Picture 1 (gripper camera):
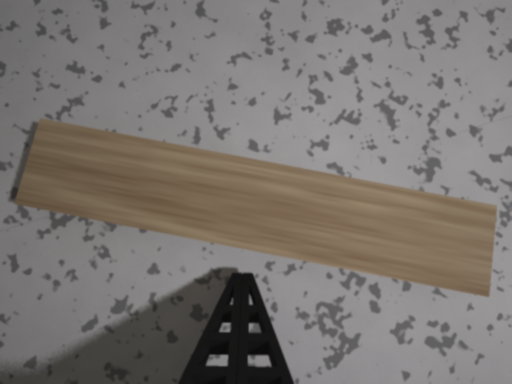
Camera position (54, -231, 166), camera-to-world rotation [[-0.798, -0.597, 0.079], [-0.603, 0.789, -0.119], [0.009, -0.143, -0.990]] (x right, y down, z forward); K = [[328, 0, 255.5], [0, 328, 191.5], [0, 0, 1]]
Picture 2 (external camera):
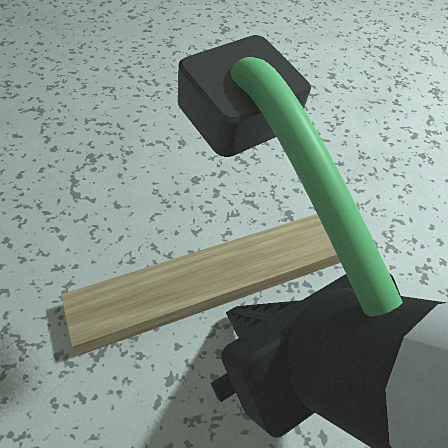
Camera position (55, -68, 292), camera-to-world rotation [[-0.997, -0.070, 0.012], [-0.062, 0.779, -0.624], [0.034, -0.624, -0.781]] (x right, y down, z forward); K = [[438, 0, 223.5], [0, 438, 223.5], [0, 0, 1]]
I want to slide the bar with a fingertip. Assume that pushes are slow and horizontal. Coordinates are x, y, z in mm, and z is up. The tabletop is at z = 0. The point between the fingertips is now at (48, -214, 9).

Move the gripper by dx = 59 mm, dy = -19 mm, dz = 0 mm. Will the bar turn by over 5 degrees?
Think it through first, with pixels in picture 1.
The push goes from (242, 276) to (169, 168).
In picture 1, it goes mostly up.
The center of mass is at (256, 206).
The push's line passes left of the center of mass.
Pushing up, left of the center of mass, turns it clockwise.
Answer: Yes.

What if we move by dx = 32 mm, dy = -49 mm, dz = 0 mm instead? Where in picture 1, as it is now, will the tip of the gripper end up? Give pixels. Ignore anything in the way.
(251, 154)
